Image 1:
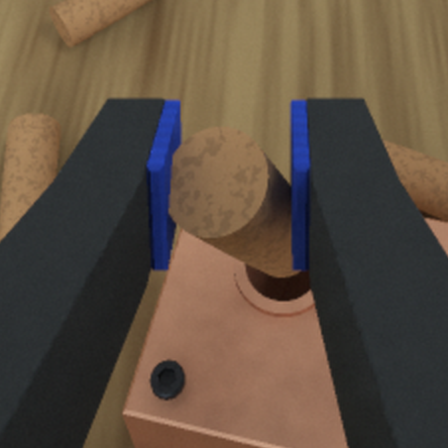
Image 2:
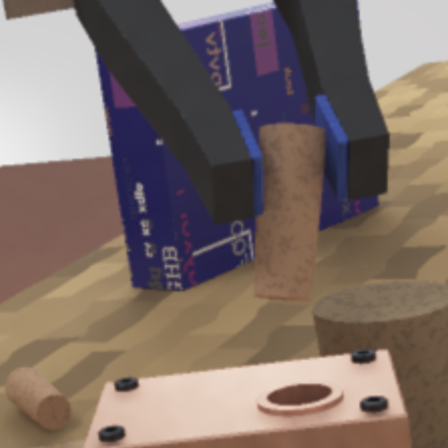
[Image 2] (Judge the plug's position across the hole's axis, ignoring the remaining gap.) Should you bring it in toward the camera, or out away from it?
In toward the camera

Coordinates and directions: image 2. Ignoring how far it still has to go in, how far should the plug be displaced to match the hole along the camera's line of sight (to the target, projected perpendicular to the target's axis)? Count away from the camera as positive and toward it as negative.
-4.7 mm

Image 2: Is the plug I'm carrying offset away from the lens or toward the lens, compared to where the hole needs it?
It's offset away from the lens.

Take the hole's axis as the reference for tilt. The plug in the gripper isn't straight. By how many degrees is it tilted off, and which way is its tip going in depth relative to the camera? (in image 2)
18°, tip toward the camera

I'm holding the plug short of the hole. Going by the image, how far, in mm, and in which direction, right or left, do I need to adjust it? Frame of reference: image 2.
0.9 mm, right

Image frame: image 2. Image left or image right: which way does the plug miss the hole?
Image left

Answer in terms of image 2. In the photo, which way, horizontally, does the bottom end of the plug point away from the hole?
Left
